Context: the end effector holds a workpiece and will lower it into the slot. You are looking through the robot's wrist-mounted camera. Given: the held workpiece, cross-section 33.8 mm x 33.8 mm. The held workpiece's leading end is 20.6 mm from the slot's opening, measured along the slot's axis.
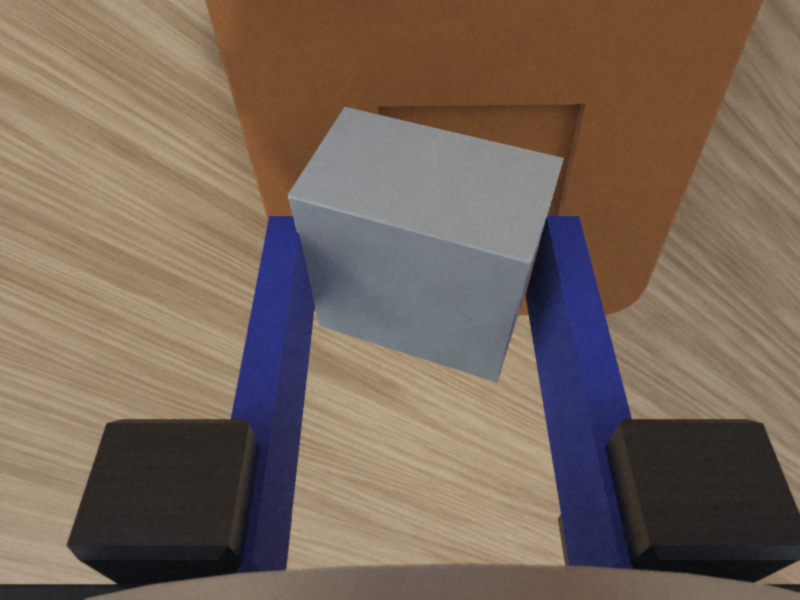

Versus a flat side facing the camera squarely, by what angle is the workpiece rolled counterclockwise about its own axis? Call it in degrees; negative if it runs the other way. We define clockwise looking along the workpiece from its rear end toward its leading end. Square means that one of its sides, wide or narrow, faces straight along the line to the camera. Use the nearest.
13.3
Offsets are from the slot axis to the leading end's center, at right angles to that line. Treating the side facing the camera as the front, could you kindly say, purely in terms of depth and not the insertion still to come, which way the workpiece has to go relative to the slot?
Toward the back
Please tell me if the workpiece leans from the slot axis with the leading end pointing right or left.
Right
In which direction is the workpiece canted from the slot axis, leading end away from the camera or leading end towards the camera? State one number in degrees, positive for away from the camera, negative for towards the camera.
-4.8
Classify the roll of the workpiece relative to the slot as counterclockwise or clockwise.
Clockwise
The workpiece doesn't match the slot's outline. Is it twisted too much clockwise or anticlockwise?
clockwise
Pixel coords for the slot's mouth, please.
[474, 187]
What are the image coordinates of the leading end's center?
[444, 208]
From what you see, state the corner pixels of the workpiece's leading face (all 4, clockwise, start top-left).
[345, 105], [564, 156], [525, 292], [360, 245]
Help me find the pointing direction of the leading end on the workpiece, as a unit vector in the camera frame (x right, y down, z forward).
[0.35, -0.78, 0.52]
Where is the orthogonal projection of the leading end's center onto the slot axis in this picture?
[477, 258]
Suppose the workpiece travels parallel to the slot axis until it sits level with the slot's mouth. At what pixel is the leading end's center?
[445, 138]
